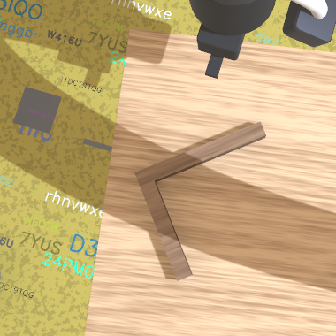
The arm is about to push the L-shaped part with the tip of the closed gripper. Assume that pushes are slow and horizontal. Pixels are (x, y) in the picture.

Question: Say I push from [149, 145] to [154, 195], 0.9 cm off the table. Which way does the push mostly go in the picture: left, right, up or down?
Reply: down

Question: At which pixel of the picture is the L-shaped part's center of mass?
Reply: [186, 186]

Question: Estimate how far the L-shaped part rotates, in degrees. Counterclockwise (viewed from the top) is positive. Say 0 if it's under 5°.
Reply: 21
